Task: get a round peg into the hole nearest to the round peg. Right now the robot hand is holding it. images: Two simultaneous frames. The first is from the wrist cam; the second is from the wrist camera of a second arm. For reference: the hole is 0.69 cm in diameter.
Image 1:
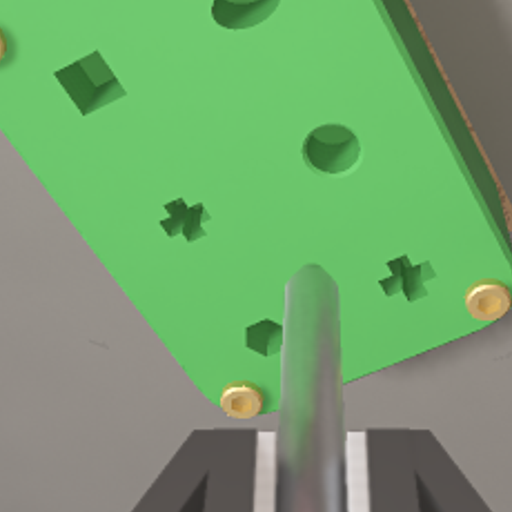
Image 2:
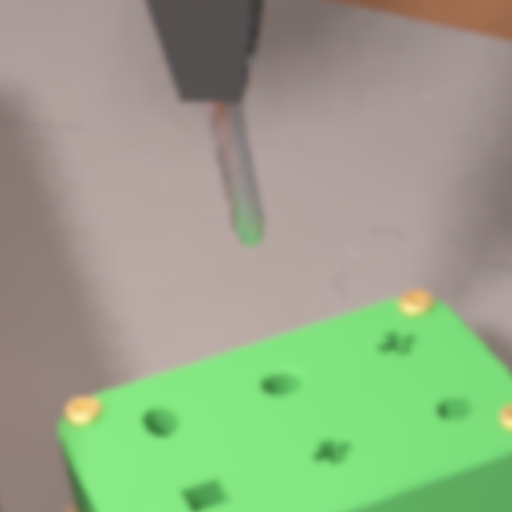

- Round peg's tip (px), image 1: (311, 276)
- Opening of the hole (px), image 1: (333, 151)
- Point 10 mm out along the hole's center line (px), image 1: (333, 190)
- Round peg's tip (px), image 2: (252, 241)
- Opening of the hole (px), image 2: (281, 381)
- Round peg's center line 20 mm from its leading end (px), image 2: (228, 130)
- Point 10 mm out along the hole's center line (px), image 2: (275, 334)
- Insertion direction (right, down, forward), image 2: [0.09, 0.81, 0.57]
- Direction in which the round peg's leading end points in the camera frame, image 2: [0.15, 0.82, 0.55]
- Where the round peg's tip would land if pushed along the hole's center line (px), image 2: (273, 390)
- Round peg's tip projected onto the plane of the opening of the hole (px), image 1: (315, 143)
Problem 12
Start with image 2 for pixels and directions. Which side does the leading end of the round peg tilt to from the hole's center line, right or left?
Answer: Right
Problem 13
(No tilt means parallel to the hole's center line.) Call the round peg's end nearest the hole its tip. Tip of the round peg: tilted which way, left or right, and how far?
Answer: 3° to the right
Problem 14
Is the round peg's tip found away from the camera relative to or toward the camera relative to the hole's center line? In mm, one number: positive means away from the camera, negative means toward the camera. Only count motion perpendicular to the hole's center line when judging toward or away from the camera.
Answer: -2.0
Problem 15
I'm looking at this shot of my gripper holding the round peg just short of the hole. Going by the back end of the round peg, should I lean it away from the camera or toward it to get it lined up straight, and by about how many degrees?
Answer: Toward the camera, 2°
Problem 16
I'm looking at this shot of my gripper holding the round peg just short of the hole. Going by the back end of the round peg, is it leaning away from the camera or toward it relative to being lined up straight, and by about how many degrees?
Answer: Away from the camera, 2°
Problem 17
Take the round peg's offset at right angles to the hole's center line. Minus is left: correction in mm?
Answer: 1.5 mm
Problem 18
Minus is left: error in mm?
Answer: -1.5 mm
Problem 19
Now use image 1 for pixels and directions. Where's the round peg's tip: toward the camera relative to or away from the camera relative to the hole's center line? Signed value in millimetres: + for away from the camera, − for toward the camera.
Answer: -1.1
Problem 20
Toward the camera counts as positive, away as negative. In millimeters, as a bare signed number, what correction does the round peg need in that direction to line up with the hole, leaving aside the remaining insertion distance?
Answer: -1.1
